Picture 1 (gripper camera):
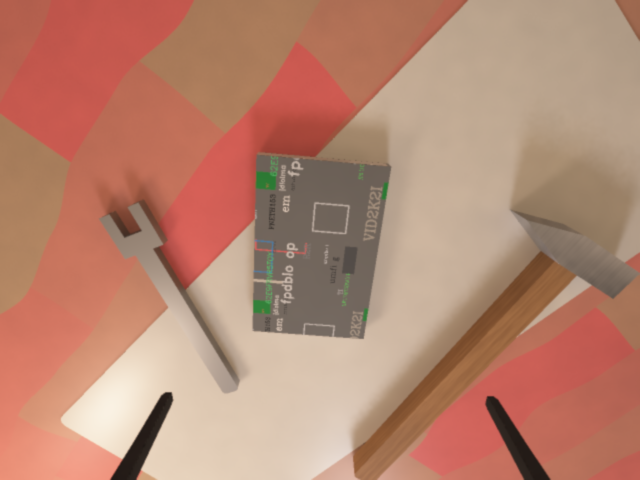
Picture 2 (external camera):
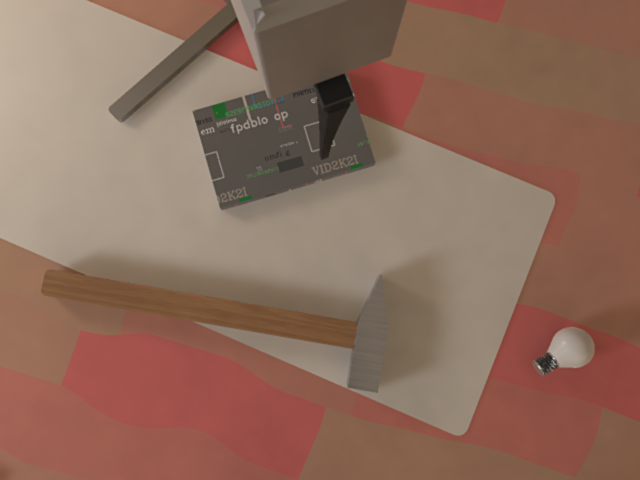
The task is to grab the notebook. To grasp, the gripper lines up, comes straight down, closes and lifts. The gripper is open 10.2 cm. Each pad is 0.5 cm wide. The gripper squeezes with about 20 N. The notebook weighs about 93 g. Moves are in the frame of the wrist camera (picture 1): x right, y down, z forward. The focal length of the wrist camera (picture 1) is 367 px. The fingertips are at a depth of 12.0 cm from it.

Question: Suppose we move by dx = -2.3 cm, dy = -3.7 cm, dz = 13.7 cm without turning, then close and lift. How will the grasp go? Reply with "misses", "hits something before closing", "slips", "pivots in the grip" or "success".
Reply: hits something before closing
